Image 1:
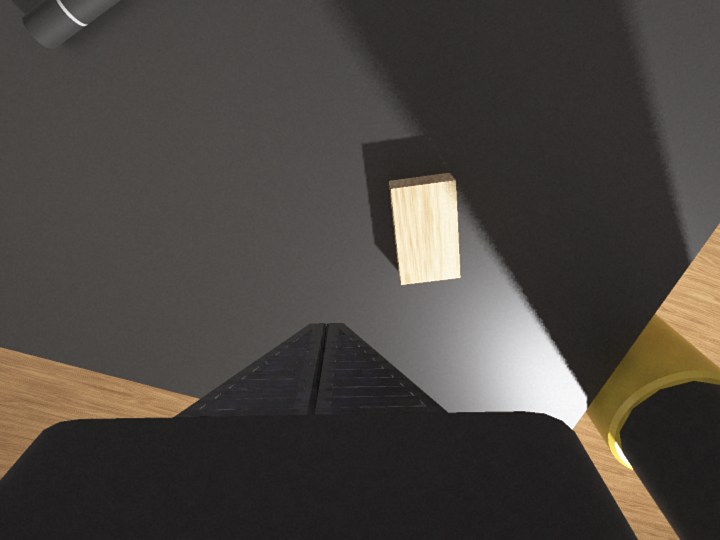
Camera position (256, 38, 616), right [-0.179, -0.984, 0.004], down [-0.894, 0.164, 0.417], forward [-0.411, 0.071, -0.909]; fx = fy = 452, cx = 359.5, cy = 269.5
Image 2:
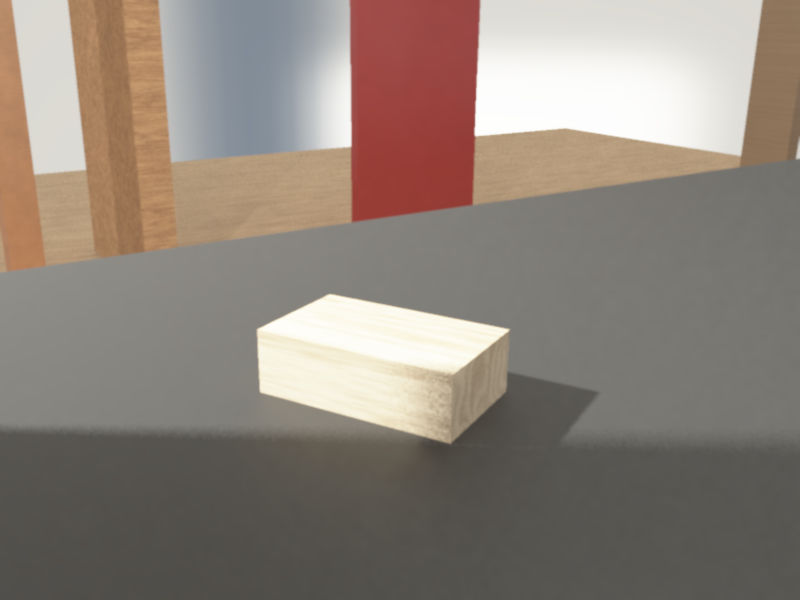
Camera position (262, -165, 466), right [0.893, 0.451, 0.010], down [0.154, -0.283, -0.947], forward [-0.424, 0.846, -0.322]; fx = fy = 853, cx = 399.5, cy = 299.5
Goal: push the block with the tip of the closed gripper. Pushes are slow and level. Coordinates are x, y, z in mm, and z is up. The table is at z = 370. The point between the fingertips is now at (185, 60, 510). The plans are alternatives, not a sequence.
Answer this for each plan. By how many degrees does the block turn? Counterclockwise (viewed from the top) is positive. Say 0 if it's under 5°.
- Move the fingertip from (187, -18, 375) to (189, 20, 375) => 45
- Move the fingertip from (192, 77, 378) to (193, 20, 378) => -29
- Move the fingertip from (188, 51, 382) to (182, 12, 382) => -37
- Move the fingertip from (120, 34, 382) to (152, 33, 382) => -16
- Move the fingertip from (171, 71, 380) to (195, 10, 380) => -44
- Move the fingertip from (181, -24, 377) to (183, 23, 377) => 48
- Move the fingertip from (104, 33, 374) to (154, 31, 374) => -13
